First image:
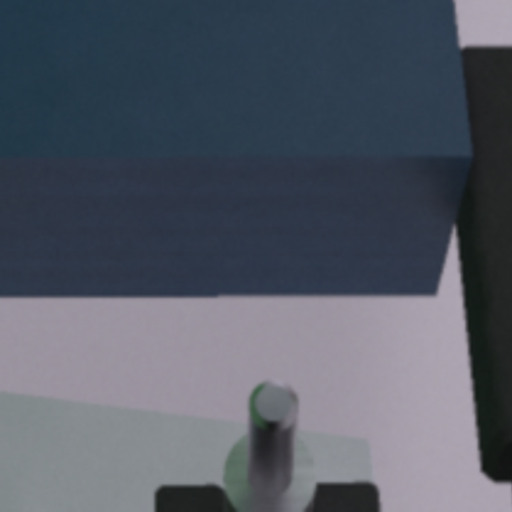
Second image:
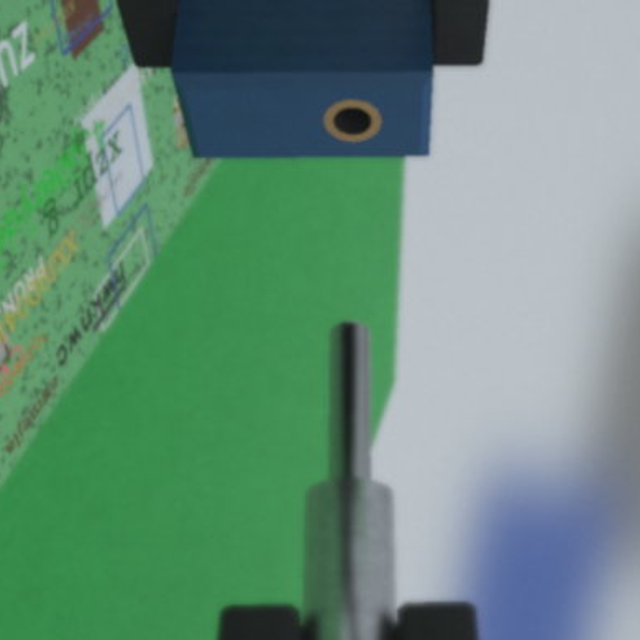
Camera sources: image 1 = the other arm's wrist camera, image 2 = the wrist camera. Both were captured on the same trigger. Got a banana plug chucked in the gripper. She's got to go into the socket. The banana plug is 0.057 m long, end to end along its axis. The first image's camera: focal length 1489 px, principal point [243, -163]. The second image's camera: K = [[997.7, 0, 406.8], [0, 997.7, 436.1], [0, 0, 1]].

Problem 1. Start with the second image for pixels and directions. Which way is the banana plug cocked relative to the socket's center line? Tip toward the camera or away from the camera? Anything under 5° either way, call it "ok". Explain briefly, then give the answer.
If it were straight, the banana plug would be seen about 58° from end-on
It's seen about 58° from end-on
Its rear end leans 58 - 58 = 0°
Final answer: ok

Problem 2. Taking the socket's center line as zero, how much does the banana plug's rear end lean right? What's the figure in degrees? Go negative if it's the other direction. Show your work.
Tip at [349, 327]
30 mm back along its center line: [349, 624]
If it were straight, that would be at [349, 624]
The difference has a component of 0.0 px left
At about 11.69 px/mm, that's 0.0 / 11.69 = 0.0 mm
Its rear end leans asin(0.0 / 30) = 0° that way
Final answer: 0

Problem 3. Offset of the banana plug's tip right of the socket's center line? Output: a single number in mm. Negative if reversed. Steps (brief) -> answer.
Tip at [349, 327], socket at [352, 121]
Gap along the axis ≈ 28.9 mm
Pushed straight in, it lands at [350, 108]
Its miss has a component of 2.3 px left
Scale that way ≈ 8.89 px/mm
Offset = 2.3 / 8.89 = 0.3 mm
Final answer: -0.3
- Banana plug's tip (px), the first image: [273, 402]
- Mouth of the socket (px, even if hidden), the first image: [284, 212]
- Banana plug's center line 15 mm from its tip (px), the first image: [270, 464]
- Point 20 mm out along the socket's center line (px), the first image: [278, 333]
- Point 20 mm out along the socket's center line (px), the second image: [352, 265]
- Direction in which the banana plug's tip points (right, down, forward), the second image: [-0.02, -0.90, 0.44]
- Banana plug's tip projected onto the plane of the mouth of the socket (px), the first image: [282, 241]

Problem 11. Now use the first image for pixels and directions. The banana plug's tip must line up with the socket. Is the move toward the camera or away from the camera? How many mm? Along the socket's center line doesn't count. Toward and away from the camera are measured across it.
2.0 mm away

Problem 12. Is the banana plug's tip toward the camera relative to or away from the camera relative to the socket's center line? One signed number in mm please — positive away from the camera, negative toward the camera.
-2.0
